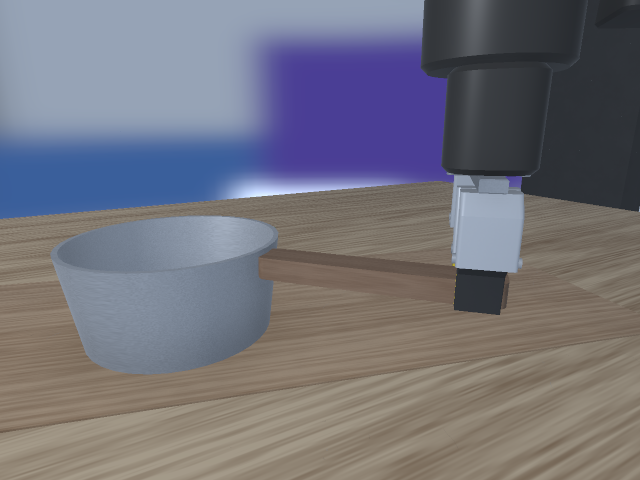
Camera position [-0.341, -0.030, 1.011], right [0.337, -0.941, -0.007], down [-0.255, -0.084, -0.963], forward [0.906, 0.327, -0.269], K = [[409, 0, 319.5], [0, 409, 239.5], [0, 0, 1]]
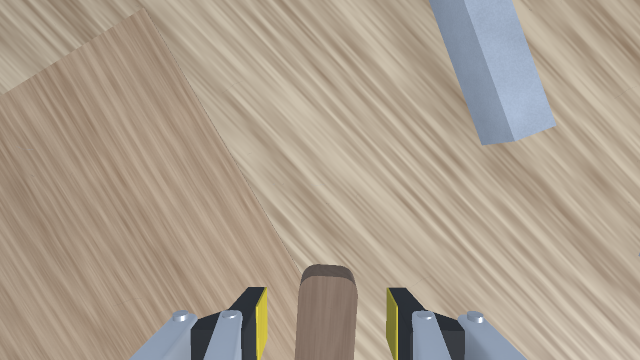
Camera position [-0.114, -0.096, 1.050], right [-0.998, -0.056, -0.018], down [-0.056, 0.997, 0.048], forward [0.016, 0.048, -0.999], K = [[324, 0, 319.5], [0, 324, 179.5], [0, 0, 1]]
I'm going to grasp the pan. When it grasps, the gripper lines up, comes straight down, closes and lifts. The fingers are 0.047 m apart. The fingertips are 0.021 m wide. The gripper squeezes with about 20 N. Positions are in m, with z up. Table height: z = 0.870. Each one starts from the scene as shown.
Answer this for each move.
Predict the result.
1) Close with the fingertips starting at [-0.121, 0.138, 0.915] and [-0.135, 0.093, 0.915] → A finger hits the pan on the way in.
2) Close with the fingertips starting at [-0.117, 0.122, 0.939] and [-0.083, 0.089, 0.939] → The fingers miss it, and close on air.
